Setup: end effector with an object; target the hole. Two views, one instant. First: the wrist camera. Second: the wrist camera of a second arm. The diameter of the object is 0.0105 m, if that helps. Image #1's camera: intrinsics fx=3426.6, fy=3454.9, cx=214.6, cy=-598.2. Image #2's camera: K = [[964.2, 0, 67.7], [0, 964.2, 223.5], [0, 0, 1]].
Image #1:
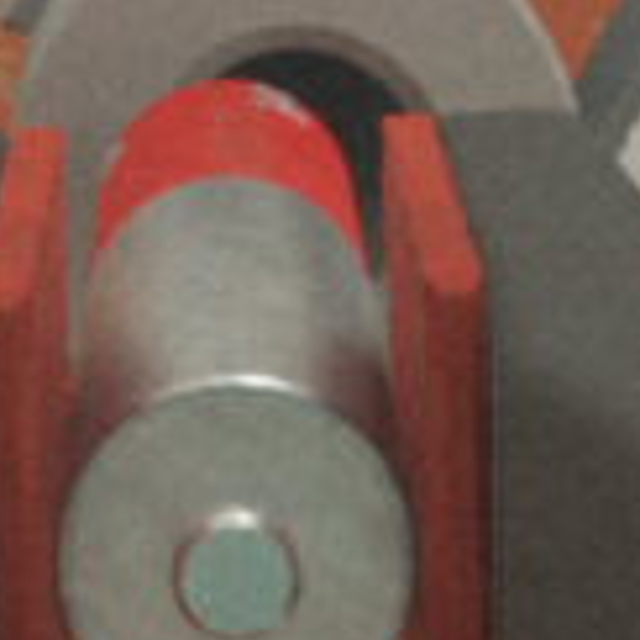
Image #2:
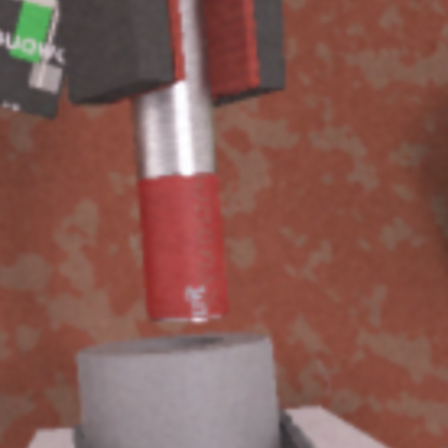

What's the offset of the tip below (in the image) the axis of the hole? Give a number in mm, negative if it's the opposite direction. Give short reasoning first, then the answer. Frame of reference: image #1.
Tip at (224, 206), hole at (296, 184)
Gap along the axis ≈ 2.8 mm
Pushed straight in, it lands at (223, 191)
Its miss has a component of 6.5 px toward the bottom of the picture
Scale that way ≈ 24.01 px/mm
Offset = 6.5 / 24.01 = 0.3 mm
=> 0.3
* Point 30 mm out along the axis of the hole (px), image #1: (335, 386)
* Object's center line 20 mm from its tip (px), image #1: (228, 337)
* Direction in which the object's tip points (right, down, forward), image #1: [0.00, 0.00, 1.00]
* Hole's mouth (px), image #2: (172, 343)
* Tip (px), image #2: (188, 318)
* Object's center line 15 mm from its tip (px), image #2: (179, 202)
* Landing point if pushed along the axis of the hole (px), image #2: (190, 340)
